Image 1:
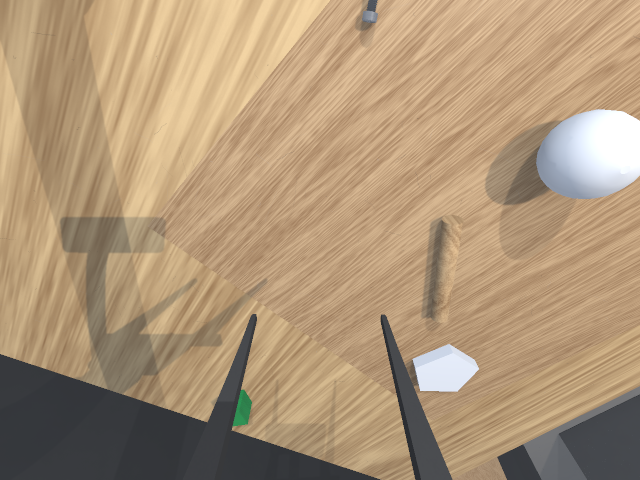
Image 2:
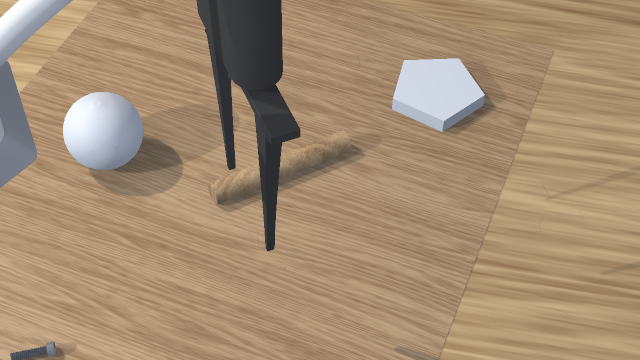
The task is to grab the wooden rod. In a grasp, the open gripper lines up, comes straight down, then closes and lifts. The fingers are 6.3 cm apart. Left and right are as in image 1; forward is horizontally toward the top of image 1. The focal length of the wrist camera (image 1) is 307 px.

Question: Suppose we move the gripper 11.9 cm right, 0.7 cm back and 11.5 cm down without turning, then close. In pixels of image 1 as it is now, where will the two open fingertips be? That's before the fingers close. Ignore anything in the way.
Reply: (422, 222) and (497, 222)

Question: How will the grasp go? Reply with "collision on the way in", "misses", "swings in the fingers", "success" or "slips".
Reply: slips
